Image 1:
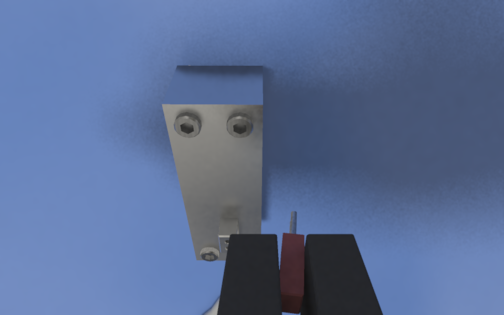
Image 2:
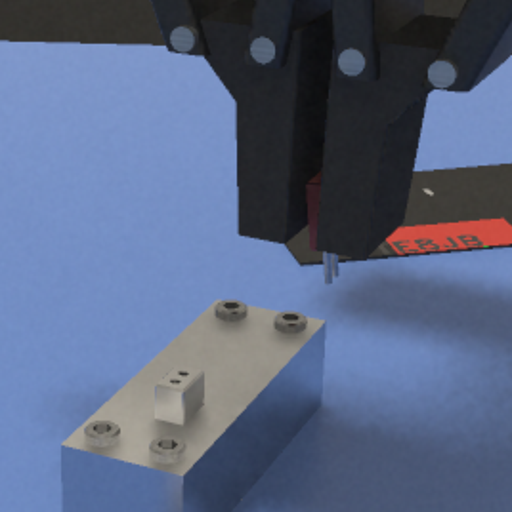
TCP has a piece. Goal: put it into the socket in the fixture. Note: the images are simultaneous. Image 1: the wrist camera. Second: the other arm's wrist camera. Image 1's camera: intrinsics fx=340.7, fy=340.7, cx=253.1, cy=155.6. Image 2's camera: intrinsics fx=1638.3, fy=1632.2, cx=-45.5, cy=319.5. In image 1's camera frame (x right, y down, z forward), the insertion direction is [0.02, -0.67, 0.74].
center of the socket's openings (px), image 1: [228, 245]
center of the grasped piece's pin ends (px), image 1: [293, 217]
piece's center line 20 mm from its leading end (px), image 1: [289, 303]
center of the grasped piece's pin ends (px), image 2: [331, 279]
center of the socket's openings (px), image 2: [179, 376]
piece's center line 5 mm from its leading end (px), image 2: [330, 254]
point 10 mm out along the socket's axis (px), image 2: [180, 327]
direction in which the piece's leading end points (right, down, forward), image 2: [0.14, 0.91, 0.38]
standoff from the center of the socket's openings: 11.2 mm
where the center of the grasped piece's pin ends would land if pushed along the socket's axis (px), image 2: [329, 333]
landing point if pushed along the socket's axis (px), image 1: [290, 182]
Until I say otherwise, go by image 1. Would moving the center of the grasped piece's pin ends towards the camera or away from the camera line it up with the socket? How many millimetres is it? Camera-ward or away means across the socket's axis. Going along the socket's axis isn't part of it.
away, 28.9 mm
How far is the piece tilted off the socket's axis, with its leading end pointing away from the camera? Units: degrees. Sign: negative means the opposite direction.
-0.3
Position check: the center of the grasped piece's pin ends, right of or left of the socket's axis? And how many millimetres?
right, 17.2 mm
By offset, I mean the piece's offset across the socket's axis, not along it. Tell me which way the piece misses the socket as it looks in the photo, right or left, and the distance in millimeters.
Right, 17.2 millimeters
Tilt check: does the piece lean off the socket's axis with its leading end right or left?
right
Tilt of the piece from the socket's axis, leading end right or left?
right
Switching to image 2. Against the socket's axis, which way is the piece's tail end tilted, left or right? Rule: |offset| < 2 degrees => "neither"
left
